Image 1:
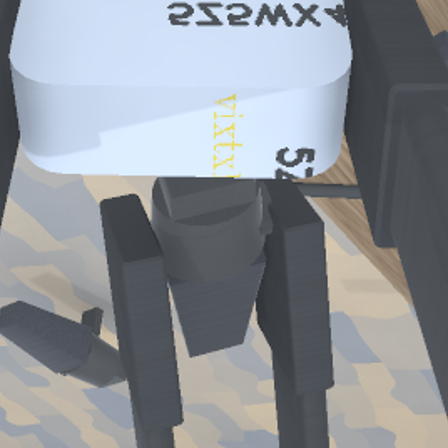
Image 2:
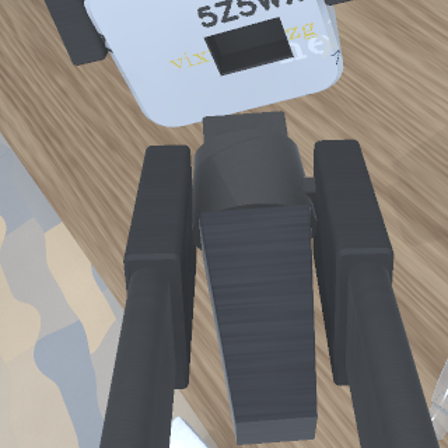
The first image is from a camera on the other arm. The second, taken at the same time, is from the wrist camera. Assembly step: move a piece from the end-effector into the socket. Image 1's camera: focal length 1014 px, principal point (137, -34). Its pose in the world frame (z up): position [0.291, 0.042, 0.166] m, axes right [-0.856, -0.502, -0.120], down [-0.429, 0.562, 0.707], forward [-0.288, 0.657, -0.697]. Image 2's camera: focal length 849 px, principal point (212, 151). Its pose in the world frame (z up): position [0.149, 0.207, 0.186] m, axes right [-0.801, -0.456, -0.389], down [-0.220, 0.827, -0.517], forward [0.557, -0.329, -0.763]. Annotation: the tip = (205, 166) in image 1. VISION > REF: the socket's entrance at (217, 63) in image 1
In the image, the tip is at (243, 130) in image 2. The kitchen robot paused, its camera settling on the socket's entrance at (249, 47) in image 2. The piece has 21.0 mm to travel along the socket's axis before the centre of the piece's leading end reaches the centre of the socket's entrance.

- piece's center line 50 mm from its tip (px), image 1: (210, 328)
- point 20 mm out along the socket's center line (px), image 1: (215, 162)
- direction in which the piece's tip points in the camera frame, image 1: [-0.07, -0.74, -0.67]
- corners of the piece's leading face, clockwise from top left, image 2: (204, 116), (281, 110), (280, 143), (206, 148)
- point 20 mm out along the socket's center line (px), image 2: (252, 123)
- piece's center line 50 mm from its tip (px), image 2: (275, 426)
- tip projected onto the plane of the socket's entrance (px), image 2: (240, 49)
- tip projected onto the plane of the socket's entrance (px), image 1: (206, 62)
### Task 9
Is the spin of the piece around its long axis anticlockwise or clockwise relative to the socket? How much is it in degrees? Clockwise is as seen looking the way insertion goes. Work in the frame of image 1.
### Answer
clockwise, 16.6 degrees
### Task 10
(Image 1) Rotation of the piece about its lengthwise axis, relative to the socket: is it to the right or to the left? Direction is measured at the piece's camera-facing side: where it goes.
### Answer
right
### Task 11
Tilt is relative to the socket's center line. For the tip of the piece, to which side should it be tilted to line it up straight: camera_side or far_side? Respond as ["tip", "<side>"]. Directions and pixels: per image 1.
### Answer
["tip", "far_side"]
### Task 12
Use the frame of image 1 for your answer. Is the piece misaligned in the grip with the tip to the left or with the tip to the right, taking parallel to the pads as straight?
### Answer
left
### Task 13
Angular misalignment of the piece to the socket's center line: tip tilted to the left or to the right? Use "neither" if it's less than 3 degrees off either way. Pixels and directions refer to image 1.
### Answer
neither
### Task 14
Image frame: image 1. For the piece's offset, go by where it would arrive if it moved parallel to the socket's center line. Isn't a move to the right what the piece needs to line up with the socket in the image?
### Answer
Yes
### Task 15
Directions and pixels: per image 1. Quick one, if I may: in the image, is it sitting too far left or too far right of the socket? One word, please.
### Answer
left
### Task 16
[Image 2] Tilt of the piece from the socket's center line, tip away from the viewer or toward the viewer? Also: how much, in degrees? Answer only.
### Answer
toward, 6.0 degrees
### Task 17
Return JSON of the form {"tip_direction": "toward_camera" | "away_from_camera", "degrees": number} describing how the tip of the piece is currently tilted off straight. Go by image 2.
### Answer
{"tip_direction": "toward_camera", "degrees": 6.0}
